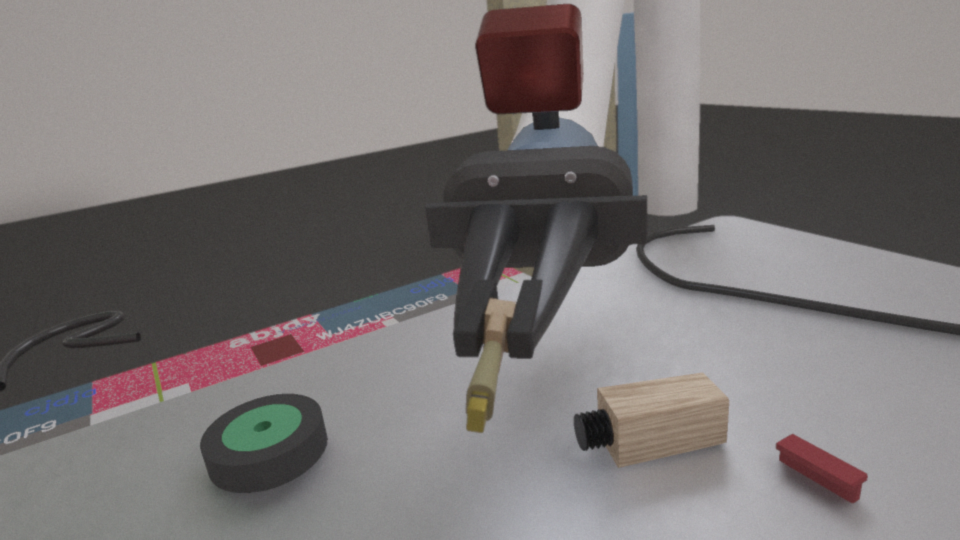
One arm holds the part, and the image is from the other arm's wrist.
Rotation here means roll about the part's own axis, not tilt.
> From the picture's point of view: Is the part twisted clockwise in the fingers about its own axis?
Yes
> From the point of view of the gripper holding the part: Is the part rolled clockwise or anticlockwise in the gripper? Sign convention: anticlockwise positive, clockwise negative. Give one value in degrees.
9
